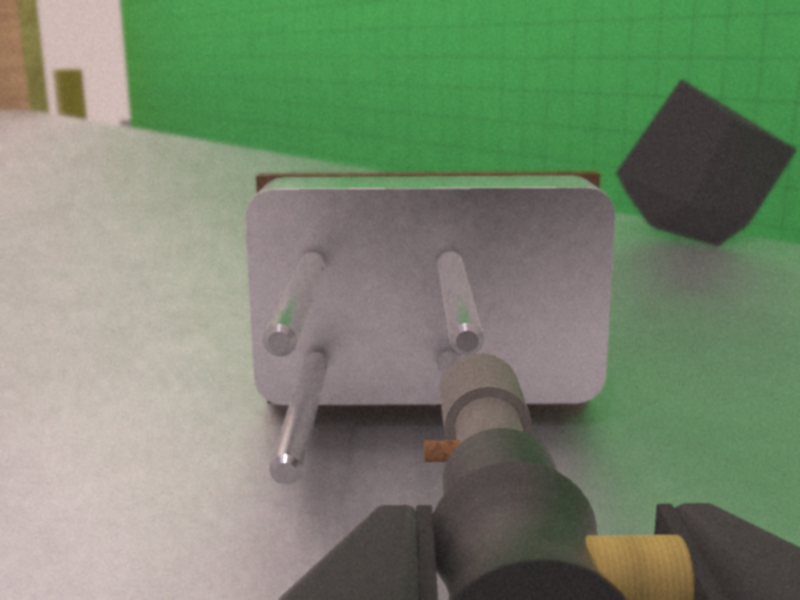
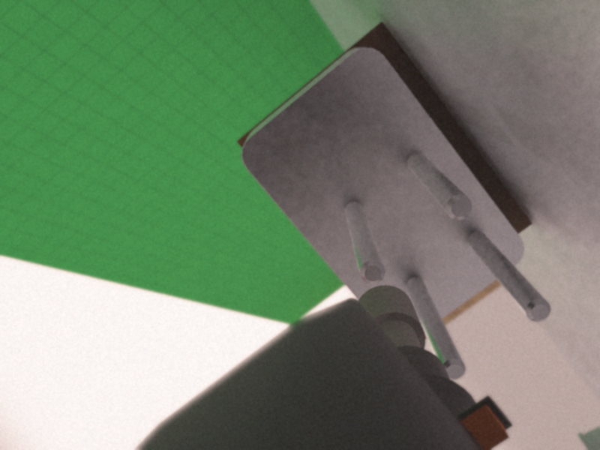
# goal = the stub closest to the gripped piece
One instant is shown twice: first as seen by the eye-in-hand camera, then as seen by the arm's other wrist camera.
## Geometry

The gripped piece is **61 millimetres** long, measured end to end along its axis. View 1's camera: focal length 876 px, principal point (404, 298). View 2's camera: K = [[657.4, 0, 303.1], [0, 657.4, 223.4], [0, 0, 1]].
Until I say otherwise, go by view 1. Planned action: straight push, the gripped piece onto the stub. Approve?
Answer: Yes. It's lined up and straight, so push it straight on.
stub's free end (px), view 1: (467, 341)
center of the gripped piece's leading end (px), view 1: (479, 389)
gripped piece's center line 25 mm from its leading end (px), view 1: (495, 463)
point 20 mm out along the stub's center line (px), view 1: (476, 381)
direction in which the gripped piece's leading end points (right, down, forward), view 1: [0.00, -0.27, 0.96]
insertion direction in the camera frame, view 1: [0.00, -0.27, 0.96]
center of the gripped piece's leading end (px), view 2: (384, 312)
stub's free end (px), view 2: (373, 273)
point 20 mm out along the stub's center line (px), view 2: (382, 305)
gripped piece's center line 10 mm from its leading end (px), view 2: (390, 332)
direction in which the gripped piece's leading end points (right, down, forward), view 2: [0.00, -0.27, 0.96]
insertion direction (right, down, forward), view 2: [0.00, -0.27, 0.96]
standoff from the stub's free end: 23.6 mm
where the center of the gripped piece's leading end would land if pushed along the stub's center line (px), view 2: (372, 272)
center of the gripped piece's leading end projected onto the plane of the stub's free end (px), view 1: (468, 341)
